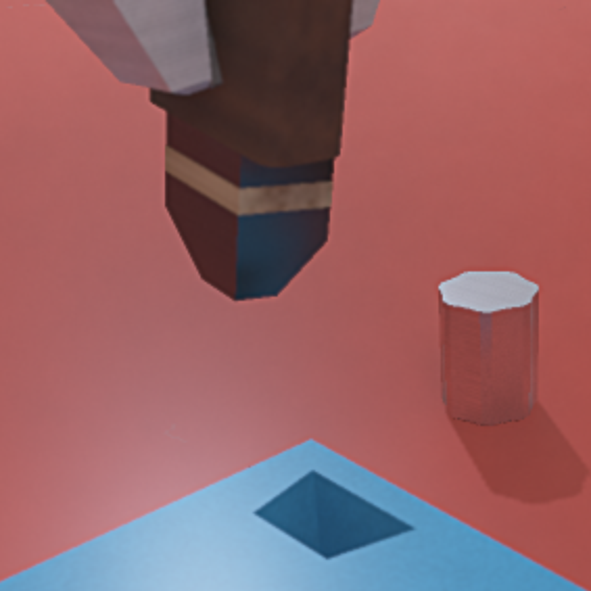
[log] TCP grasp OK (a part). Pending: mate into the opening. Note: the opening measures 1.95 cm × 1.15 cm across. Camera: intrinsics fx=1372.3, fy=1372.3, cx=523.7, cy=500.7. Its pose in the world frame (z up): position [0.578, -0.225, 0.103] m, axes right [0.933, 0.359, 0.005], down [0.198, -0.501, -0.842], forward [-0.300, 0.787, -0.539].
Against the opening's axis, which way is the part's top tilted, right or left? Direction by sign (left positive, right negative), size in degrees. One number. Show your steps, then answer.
Tip at (236, 285)
30 mm back along its center line: (248, 23)
If it were straight, that would be at (205, 18)
The difference has a component of 42.4 px right
At about 9.79 px/mm, that's 42.4 / 9.79 = 4.3 mm
Its top leans asin(4.3 / 30) = 8° that way, so its tip points left
Answer: -8

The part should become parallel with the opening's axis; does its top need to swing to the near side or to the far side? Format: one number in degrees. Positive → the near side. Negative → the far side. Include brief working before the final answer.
If it were straight, the part would be seen about 67° from end-on
It's seen about 64° from end-on
Its top leans 67 - 64 = 3° to the near side, so its tip points to the far side
Answer: -3

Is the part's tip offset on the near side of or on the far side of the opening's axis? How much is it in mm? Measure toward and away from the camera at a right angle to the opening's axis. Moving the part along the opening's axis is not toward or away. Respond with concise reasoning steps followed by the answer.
Tip at (236, 285), opening at (326, 516)
Gap along the axis ≈ 26.0 mm
Pushed straight in, it lands at (258, 476)
Its miss has a component of 46.4 px to the far side
Scale that way ≈ 4.29 px/mm
Offset = 46.4 / 4.29 = 10.8 mm
Answer: Far side, 10.8 mm

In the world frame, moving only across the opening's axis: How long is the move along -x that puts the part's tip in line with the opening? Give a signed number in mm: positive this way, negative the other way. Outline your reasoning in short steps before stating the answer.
Move right ≈ 7.7 mm, along [0.85, 0.53, 0.00]
Move to the far side ≈ -10.8 mm, along [-0.53, 0.85, 0.00]
x: 7.7 × 0.85 + -10.8 × -0.53 = 12.3 mm
Answer: -12.3

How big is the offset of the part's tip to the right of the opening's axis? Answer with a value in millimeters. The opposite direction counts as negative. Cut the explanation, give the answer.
-7.7

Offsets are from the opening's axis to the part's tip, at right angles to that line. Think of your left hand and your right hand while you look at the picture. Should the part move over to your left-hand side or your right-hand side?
It should move over to the right-hand side.

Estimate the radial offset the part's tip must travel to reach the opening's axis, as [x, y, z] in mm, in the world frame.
[12.3, -5.0, 0.0]

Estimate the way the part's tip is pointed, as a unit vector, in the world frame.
[-0.15, -0.04, -0.99]

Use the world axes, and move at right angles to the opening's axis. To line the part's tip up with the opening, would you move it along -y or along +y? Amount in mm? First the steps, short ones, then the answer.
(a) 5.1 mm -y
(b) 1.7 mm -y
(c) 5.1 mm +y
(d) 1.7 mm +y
Move right ≈ 7.7 mm, along [0.85, 0.53, 0.00]
Move to the far side ≈ -10.8 mm, along [-0.53, 0.85, 0.00]
y: 7.7 × 0.53 + -10.8 × 0.85 = -5.1 mm
Answer: a

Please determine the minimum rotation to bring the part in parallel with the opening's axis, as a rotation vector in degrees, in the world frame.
[2, -8, 0]
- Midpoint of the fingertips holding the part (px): (251, 62)
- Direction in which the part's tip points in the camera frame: [-0.16, 0.82, 0.55]
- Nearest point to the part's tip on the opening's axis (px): (309, 319)
